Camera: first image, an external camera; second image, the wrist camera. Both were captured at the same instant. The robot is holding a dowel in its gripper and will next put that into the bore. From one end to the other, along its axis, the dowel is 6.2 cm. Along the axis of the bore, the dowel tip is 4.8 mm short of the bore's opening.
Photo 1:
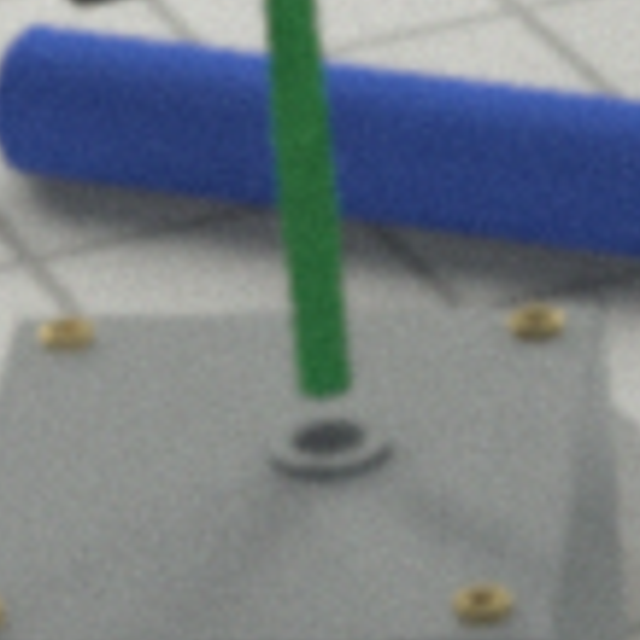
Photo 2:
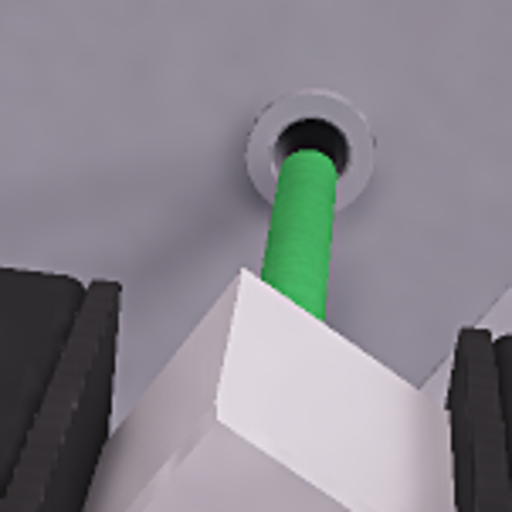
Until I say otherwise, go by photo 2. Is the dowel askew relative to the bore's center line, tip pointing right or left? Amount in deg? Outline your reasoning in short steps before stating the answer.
Tip at (307, 178)
50 mm back along its center line: (266, 482)
If it were straight, that would be at (272, 481)
The difference has a component of 5.5 px left
At about 18.47 px/mm, that's 5.5 / 18.47 = 0.3 mm
Its back end leans asin(0.3 / 50) = 0° that way
=> 0°
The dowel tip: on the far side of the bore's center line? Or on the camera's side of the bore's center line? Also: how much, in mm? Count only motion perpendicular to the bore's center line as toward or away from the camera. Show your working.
Photo 2: tip at (307, 178), bore at (310, 156)
Photo 1: tip at (325, 387), bore at (328, 437)
Let g be the gap along the axis, d the offset away from photo 2's camera, and s the offset to the right in photo 2
s ≈ 0.0 mm
In photo 2 it looks 1.7 mm out along the axis: 0.31 g + 0.95 d = 1.7
In photo 1 it looks 4.2 mm out along the axis: 0.89 g - 0.42 d + 0.17 s = 4.2
Solving: g = 4.8 mm, d = 0.2 mm
=> far side, 0.2 mm
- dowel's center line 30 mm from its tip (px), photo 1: (295, 60)
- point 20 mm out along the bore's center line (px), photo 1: (309, 221)
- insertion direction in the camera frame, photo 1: [0.07, 0.94, 0.33]
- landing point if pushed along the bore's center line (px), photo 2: (309, 159)
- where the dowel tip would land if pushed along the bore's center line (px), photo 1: (329, 438)
